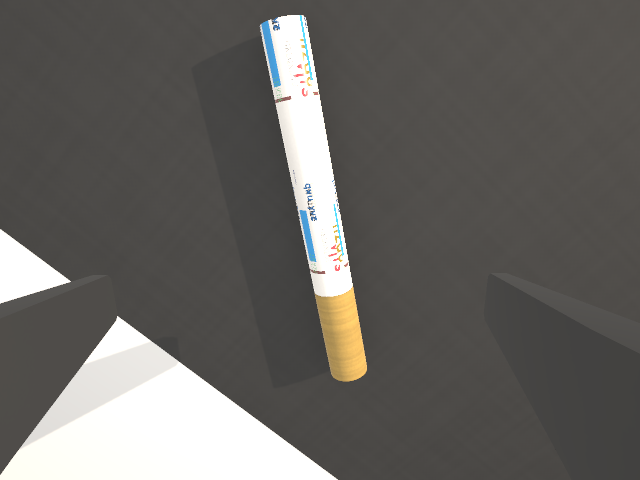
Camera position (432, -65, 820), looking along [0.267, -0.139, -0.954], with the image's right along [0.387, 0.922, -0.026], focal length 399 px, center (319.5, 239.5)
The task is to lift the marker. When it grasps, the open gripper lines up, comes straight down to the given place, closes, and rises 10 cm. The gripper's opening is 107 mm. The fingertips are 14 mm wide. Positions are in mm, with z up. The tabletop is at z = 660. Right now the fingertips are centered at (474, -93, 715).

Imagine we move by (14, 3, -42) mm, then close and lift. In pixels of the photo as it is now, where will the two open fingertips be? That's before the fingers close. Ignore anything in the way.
(193, 278) and (463, 276)

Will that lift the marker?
No

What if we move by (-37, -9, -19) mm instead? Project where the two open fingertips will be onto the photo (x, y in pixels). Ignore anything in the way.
(58, 180) and (400, 175)

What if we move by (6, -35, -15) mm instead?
(59, 328) and (371, 328)
